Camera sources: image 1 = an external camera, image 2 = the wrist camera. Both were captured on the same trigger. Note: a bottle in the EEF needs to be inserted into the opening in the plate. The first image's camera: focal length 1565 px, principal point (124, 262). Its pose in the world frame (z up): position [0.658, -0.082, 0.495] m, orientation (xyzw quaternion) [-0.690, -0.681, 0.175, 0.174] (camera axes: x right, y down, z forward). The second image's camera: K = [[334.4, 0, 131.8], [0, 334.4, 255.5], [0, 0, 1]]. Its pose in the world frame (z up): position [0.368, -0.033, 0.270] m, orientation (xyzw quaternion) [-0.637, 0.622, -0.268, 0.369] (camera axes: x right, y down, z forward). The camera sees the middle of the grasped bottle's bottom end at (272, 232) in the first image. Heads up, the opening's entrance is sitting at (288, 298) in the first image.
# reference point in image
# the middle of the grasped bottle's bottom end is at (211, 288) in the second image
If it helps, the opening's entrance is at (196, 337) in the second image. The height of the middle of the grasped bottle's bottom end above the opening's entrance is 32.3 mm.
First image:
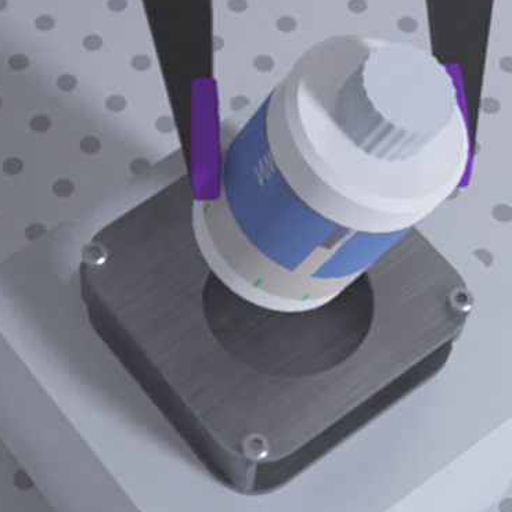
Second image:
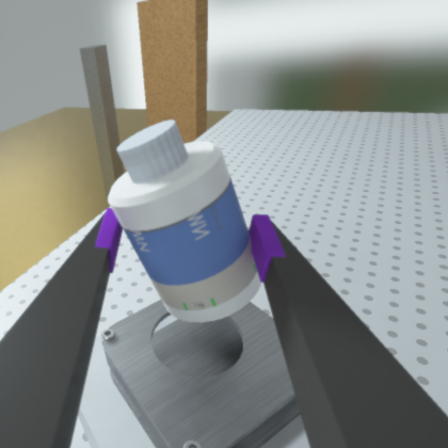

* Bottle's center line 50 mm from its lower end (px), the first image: (368, 131)
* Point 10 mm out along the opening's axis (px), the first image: (291, 280)
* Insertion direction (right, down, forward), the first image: [0.00, 0.48, 0.88]
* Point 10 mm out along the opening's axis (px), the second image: (196, 323)
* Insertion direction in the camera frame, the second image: [0.12, 0.80, 0.58]
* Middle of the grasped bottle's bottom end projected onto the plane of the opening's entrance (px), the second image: (210, 338)
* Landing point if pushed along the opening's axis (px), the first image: (262, 295)

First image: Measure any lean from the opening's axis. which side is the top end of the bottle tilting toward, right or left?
right

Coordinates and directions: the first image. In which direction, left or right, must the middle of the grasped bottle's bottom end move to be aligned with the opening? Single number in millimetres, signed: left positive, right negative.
-6.6

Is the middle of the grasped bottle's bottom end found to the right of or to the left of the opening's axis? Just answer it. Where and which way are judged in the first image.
Left
